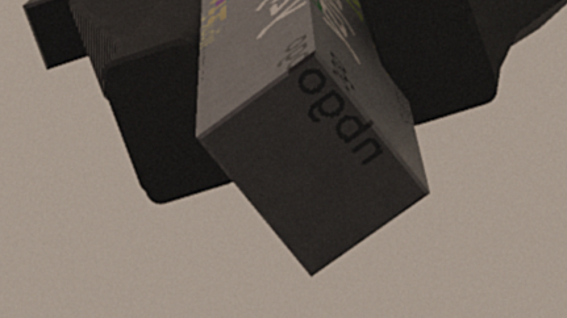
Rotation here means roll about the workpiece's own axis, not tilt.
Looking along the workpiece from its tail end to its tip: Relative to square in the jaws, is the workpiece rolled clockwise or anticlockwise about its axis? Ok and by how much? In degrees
Clockwise, 17°

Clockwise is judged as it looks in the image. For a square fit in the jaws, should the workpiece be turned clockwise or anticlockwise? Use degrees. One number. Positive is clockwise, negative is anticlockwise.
17

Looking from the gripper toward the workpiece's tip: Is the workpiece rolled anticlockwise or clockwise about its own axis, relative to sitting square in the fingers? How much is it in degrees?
Clockwise, 17°
